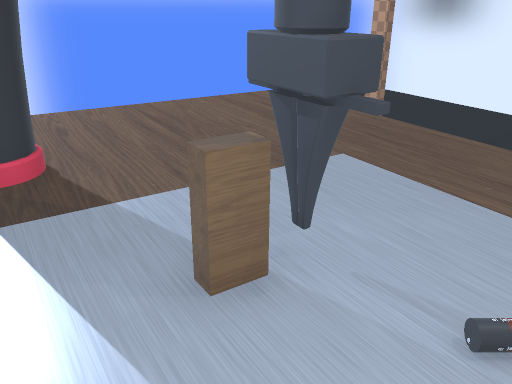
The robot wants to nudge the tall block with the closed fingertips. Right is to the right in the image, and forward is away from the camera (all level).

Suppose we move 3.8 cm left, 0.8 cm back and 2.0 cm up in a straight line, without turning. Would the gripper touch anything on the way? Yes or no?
Yes
